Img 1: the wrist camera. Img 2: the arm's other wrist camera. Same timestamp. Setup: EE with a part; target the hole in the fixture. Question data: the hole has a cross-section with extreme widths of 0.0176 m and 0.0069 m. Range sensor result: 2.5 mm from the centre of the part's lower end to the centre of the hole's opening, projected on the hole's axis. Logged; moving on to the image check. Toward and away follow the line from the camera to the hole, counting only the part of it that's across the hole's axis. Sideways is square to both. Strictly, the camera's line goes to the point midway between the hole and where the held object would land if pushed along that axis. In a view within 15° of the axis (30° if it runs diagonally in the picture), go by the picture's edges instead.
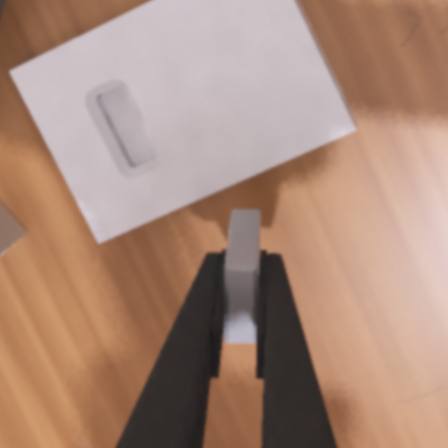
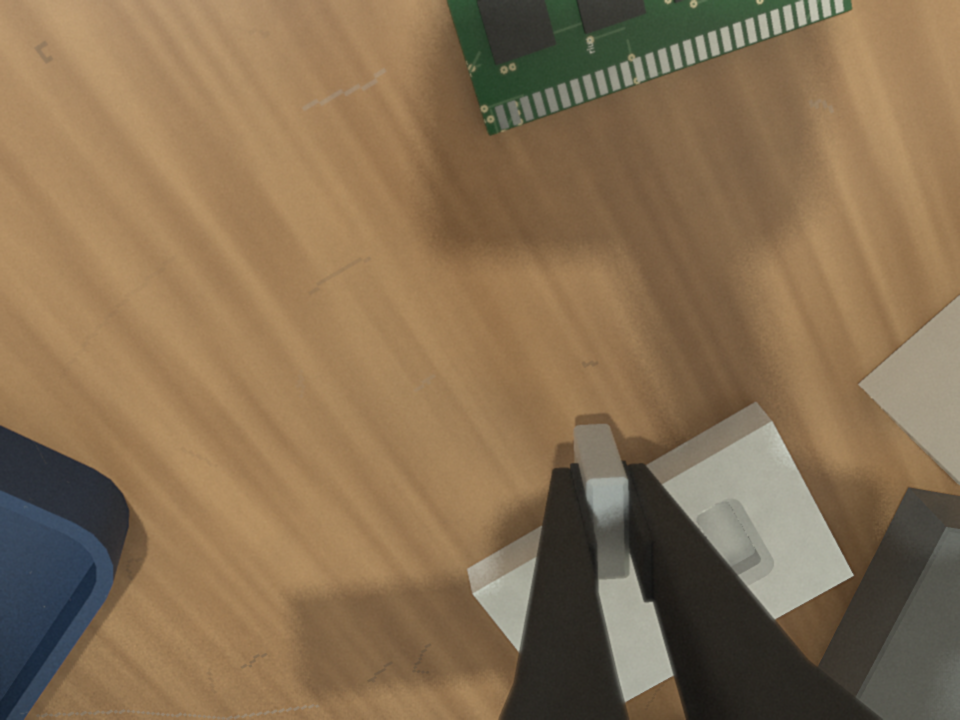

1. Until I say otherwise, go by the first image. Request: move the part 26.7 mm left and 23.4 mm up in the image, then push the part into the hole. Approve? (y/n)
No. Swing the part's rear end 7 degrees left and 9 degrees up in the image, pivoting on its leading end. Twist it 28 degrees counterclockwise, as seen from its rear end. Then make that move, and slide it straight in.
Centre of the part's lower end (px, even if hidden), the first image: (245, 243)
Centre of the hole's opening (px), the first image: (123, 129)
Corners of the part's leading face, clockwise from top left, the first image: (235, 210), (257, 211), (256, 275), (234, 275)
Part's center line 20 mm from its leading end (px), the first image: (241, 296)
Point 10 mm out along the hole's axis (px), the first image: (107, 140)
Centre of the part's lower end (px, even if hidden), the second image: (592, 468)
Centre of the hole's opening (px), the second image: (732, 545)
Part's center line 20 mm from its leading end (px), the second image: (606, 521)
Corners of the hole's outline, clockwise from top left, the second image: (697, 523), (730, 504), (766, 567), (735, 584)
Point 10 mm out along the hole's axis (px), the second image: (753, 578)
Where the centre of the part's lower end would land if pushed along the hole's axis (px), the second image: (589, 461)
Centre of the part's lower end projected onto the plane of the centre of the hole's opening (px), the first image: (247, 239)
